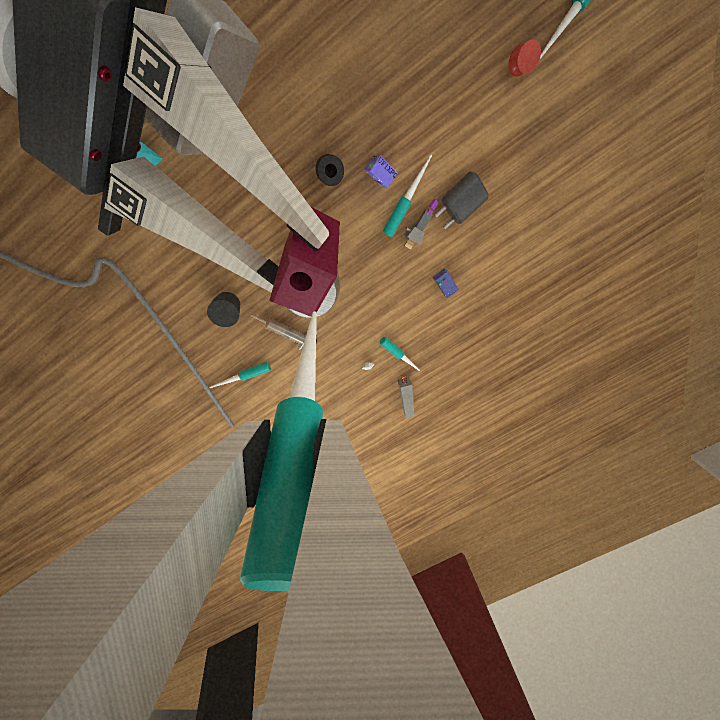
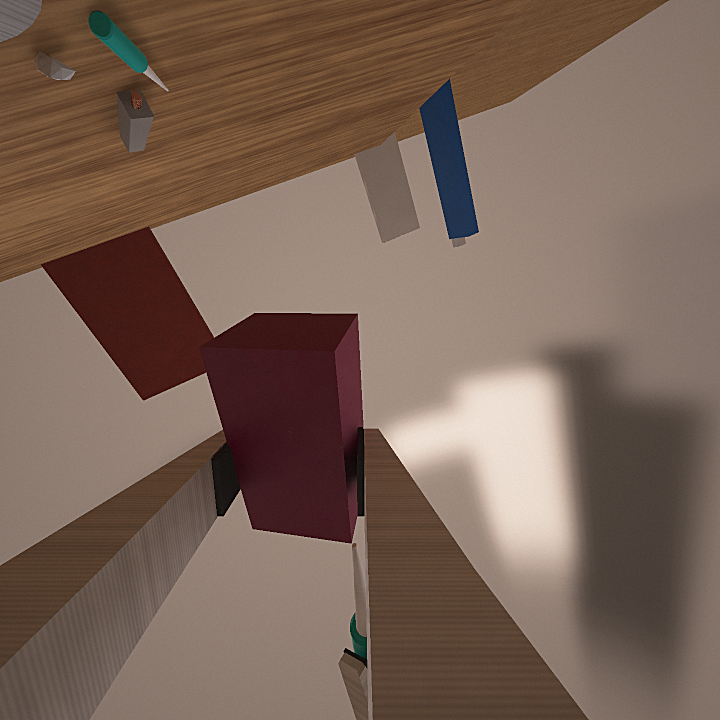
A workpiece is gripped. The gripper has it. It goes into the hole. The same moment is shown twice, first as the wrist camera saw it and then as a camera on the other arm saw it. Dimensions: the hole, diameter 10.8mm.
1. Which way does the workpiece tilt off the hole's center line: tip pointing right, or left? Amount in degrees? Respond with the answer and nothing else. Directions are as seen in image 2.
left, 2°
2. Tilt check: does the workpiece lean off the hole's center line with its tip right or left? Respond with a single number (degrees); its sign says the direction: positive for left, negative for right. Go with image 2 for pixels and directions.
2
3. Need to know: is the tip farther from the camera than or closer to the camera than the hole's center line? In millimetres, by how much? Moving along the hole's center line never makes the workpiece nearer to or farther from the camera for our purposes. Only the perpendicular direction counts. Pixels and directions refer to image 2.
farther, 5 mm
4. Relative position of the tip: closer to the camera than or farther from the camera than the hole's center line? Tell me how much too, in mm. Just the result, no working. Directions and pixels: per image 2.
farther, 5 mm
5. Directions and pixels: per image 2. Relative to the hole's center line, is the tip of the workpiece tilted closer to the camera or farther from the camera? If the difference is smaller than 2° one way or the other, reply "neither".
farther
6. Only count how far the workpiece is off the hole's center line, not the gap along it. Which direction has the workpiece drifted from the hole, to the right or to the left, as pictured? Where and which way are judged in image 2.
It has drifted to the right.
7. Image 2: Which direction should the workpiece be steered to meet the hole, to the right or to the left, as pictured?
It should be steered to the left.
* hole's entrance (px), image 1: (300, 281)
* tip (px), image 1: (314, 313)
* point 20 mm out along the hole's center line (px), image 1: (296, 308)
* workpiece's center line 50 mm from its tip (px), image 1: (299, 412)
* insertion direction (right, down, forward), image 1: [-0.02, -0.75, 0.66]
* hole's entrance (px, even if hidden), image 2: (328, 512)
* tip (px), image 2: (354, 545)
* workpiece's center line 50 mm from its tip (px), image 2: (366, 626)
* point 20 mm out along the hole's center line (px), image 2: (333, 553)
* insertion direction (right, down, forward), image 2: [-0.05, -0.90, -0.43]
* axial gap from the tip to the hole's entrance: 25 mm
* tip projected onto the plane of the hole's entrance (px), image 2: (350, 496)
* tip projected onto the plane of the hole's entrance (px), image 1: (318, 278)
